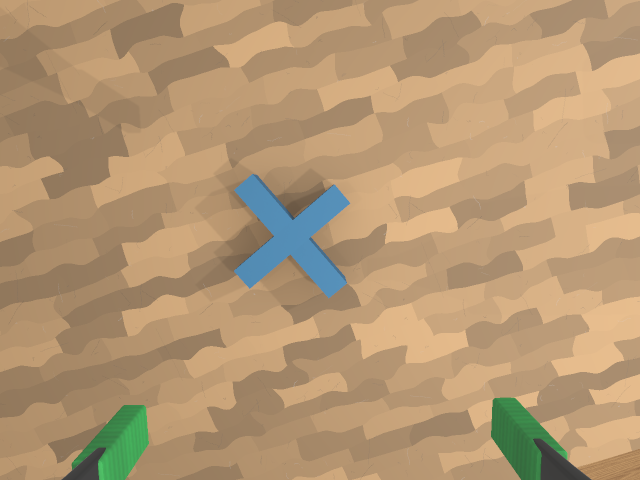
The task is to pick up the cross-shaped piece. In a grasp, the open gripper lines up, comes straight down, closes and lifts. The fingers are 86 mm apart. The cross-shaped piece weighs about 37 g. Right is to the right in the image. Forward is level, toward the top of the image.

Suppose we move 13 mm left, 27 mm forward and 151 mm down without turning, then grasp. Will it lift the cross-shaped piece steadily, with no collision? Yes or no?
Yes
